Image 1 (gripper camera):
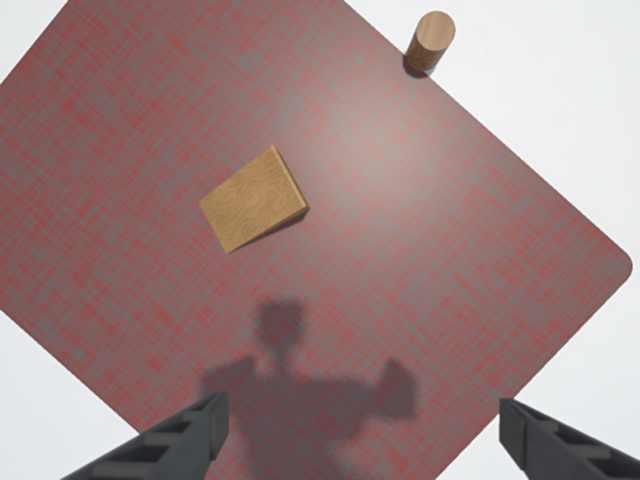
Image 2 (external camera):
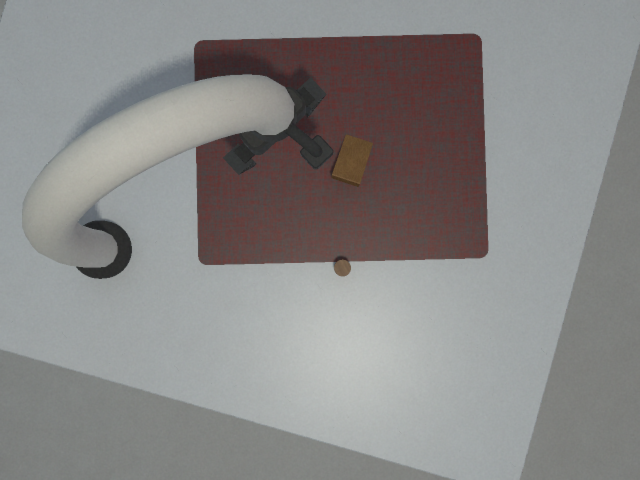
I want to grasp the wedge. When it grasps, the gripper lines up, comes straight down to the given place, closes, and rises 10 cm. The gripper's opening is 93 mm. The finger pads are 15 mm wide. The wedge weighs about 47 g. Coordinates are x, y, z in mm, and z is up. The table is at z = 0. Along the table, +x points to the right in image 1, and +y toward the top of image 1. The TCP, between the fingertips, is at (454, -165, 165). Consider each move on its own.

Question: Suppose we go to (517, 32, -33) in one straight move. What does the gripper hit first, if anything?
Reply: The table

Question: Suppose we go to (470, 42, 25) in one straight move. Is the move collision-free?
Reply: No
